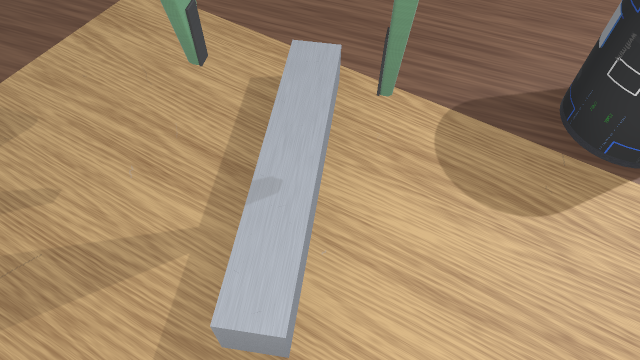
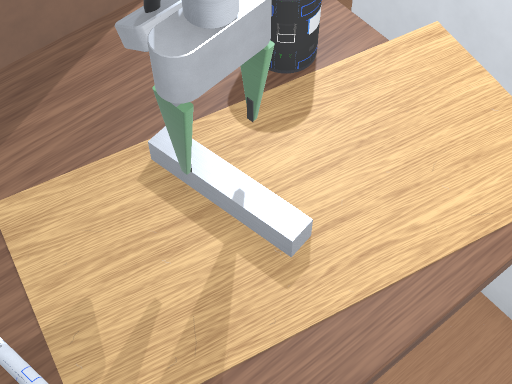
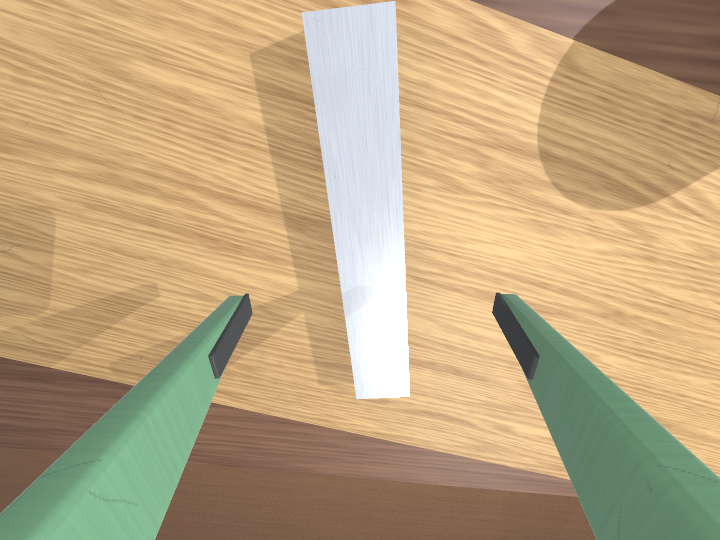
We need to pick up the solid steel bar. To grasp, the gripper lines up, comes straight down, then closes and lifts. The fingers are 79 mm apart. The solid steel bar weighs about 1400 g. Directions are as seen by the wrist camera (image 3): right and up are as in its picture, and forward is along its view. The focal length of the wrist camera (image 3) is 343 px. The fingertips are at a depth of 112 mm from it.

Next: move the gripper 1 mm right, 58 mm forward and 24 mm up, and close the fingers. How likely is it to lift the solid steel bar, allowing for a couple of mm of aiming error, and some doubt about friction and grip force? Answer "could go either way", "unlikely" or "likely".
likely
